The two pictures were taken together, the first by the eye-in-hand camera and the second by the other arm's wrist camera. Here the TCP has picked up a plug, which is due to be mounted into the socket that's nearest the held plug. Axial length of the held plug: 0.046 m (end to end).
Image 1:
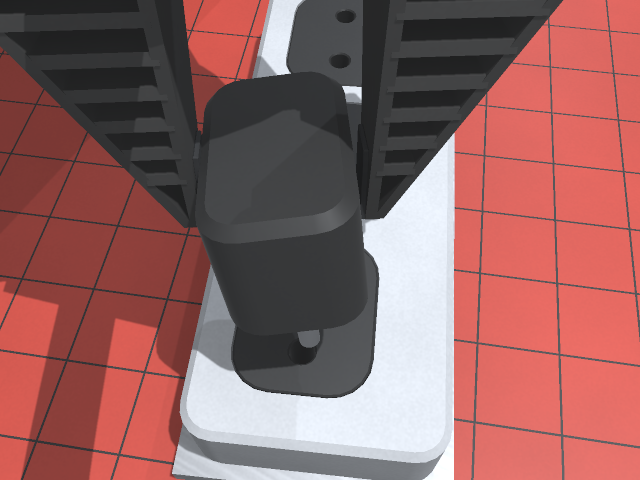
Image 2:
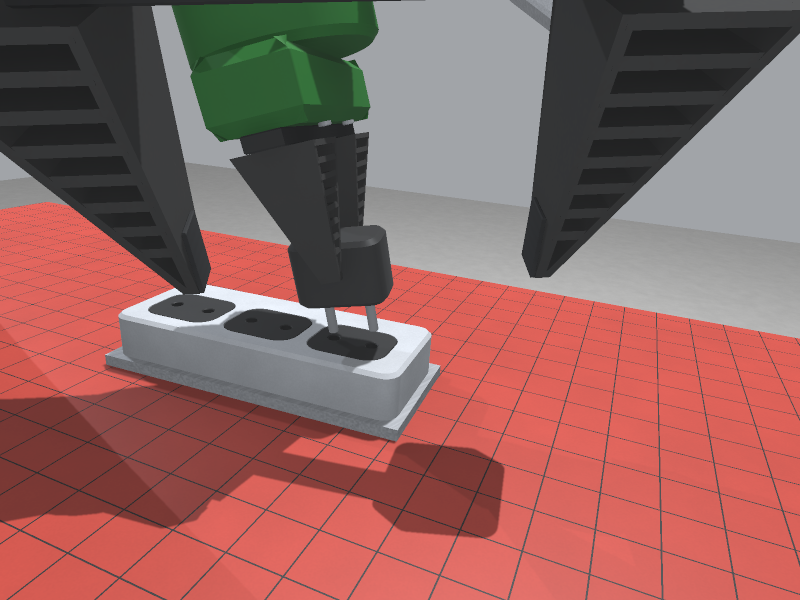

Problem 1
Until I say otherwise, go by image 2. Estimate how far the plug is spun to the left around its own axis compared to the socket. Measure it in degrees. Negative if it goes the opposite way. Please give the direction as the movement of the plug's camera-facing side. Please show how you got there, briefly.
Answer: Across its tip, its midline runs from (329, 332) to (378, 330)
Matched to the socket, that would run from (331, 330) to (377, 332)
So it's rolled about 10° to the right
So: -10
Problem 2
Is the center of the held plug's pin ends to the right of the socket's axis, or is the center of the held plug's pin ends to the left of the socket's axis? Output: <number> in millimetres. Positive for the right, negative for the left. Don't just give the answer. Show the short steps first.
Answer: Tip at (353, 331), socket at (352, 341)
Gap along the axis ≈ 5.1 mm
Pushed straight in, it lands at (353, 341)
Its miss has a component of 0.9 px to the right
Scale that way ≈ 2.18 px/mm
Offset = 0.9 / 2.18 = 0.4 mm
So: 0.4
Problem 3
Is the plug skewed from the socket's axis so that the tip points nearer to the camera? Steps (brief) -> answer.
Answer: If it were straight, the plug would be seen about 66° from end-on
It's seen about 64° from end-on
Its top leans 66 - 64 = 2° nearer to the camera, so its tip points further from the camera
So: No
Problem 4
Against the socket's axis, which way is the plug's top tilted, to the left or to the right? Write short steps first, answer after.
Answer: Tip at (353, 331)
30 mm back along its center line: (342, 270)
If it were straight, that would be at (355, 268)
The difference has a component of 13.1 px to the left
At about 2.29 px/mm, that's 13.1 / 2.29 = 5.7 mm
Its top leans asin(5.7 / 30) = 11° that way, so its tip points to the right
So: Left
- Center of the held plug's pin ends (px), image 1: (307, 302)
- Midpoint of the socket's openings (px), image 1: (307, 311)
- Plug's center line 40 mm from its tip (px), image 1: (279, 167)
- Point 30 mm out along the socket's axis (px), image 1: (302, 242)
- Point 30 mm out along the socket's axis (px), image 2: (354, 279)
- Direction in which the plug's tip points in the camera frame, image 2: [0.13, 0.91, 0.40]
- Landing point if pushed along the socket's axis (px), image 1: (308, 313)
